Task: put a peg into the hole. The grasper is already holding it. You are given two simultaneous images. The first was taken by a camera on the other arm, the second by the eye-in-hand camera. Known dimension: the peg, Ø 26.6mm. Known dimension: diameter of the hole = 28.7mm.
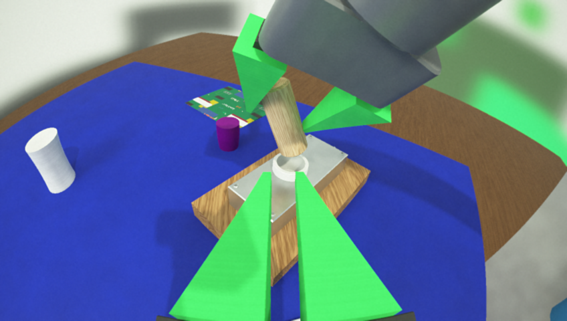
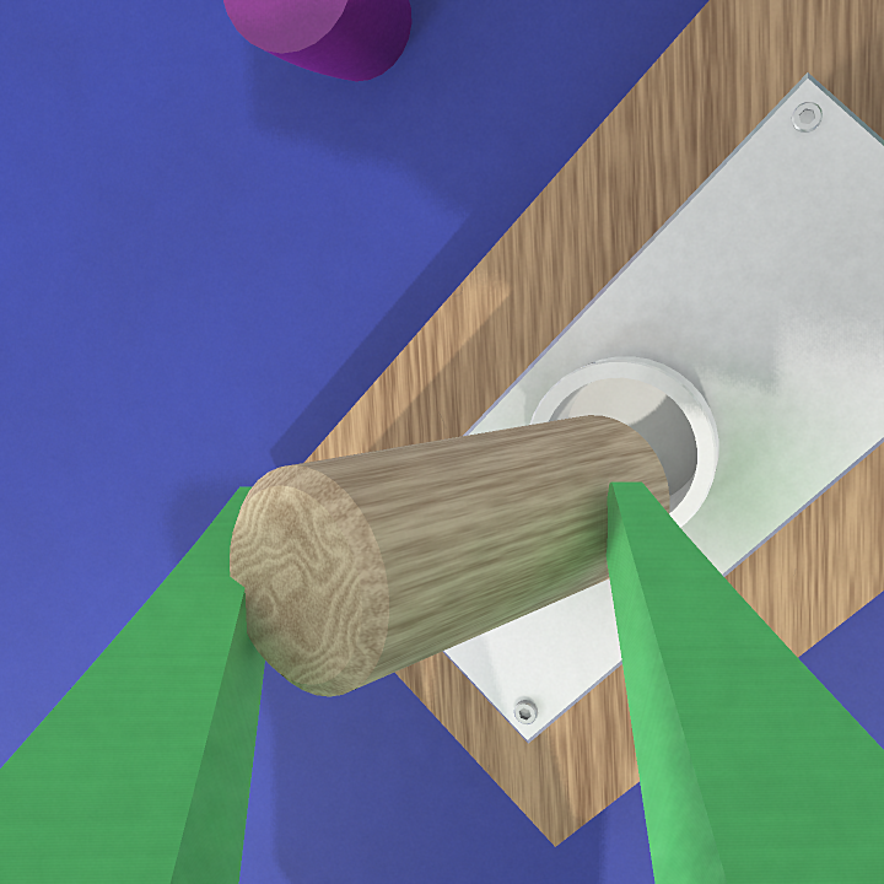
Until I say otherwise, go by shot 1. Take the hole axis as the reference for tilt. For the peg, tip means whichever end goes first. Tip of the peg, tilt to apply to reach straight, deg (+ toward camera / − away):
3°
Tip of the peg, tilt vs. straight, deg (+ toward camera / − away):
-3°
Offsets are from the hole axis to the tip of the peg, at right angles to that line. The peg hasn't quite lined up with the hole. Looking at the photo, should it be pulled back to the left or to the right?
It should be pulled back to the left.
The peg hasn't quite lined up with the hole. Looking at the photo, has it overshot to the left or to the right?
It has overshot to the right.
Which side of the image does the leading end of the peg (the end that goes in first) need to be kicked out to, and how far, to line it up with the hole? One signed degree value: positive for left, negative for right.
21°
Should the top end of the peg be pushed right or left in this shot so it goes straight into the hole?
Right.
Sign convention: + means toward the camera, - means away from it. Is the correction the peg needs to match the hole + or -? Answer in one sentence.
The correction is -.
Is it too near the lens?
Yes
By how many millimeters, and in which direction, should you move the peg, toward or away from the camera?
3 mm away from the camera
